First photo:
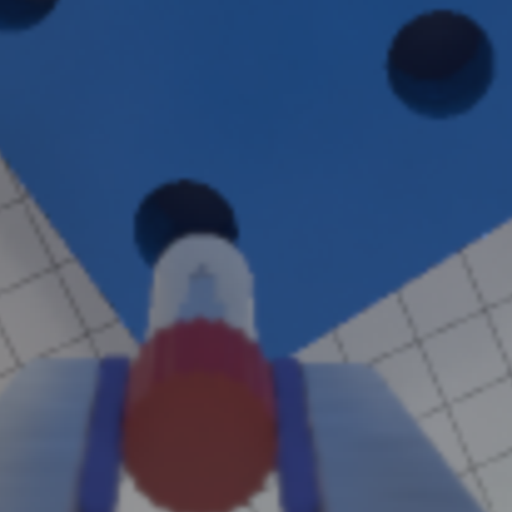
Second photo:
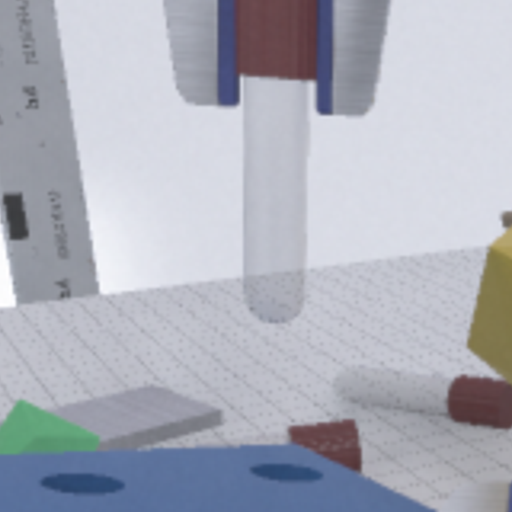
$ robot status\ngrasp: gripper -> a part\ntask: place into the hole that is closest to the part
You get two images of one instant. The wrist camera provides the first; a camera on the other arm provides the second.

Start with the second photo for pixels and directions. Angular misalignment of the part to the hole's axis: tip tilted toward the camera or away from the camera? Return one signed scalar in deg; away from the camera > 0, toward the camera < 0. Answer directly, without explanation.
1.3

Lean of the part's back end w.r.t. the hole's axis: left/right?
left

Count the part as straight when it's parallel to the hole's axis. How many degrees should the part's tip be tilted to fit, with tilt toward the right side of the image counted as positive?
-3.8°

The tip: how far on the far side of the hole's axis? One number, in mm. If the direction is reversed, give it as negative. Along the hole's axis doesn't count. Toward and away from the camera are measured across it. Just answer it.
-2
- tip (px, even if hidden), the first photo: (202, 271)
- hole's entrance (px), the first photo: (185, 231)
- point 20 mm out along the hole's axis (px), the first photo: (168, 288)
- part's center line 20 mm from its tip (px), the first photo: (201, 335)
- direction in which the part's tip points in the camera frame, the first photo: [-0.02, -0.32, 0.95]
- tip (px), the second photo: (274, 322)
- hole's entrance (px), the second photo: (287, 472)
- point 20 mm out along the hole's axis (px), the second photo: (298, 338)
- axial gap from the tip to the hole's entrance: 22 mm
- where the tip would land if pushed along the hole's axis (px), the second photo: (263, 474)
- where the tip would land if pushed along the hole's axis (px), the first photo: (217, 209)
